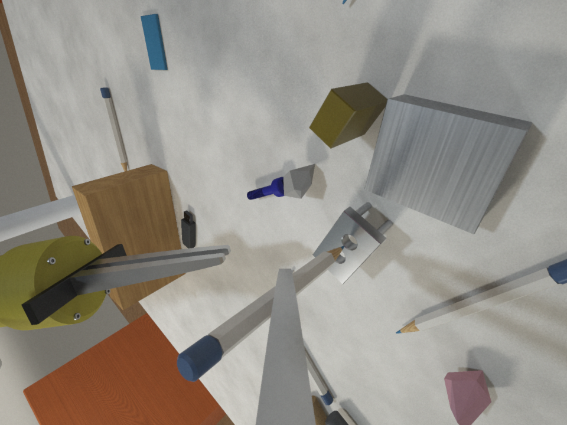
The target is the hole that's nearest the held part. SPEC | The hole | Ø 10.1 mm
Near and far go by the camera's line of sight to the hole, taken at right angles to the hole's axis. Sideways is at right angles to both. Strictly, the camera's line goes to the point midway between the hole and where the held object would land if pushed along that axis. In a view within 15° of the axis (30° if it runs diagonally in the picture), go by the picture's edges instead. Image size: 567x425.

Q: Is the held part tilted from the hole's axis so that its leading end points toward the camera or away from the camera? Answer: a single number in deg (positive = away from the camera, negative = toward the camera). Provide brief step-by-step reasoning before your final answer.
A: If it were straight, the held part would be seen about 42° from end-on
It's seen about 31° from end-on
Its tail end leans 42 - 31 = 11° toward the camera, so its leading end points away from the camera
Answer: 11

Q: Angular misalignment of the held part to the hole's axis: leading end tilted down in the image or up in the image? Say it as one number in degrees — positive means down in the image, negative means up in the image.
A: 2

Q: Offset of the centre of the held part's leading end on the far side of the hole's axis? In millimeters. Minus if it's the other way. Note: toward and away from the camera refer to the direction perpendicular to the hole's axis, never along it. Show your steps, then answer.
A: Leading end at [343, 246], hole at [349, 242]
Gap along the axis ≈ 3.8 mm
Pushed straight in, it lands at [346, 243]
Its miss has a component of 2.8 px away from the camera
Scale that way ≈ 1.21 px/mm
Offset = 2.8 / 1.21 = 2.3 mm
Answer: 2.3

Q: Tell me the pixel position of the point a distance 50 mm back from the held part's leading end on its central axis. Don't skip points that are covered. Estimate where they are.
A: [302, 278]

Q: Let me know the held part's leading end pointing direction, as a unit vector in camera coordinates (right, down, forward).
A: [0.56, -0.22, 0.80]

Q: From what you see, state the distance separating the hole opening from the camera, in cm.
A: 19.7 cm

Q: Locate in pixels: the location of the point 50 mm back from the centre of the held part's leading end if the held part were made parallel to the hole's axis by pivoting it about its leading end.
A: [293, 289]
